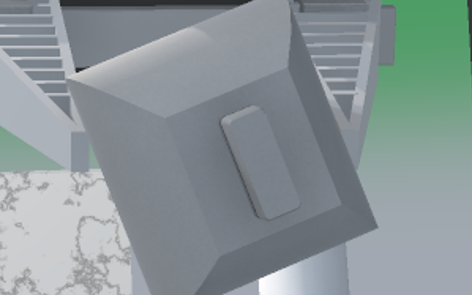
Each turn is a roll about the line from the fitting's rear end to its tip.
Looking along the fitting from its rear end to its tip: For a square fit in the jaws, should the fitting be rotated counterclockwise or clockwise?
Counterclockwise
